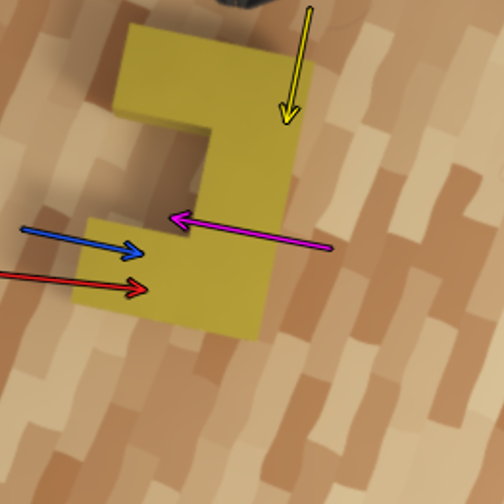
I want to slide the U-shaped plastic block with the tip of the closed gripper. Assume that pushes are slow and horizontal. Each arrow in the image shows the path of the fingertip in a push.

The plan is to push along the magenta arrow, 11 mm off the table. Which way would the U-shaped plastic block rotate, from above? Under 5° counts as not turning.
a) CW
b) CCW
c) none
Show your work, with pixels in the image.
The push goes from (330, 248) to (172, 218).
In the image, it goes mostly left.
The center of mass is at (203, 187).
The push's line passes below the center of mass.
Pushing left, below the center of mass, turns it clockwise.
Answer: a
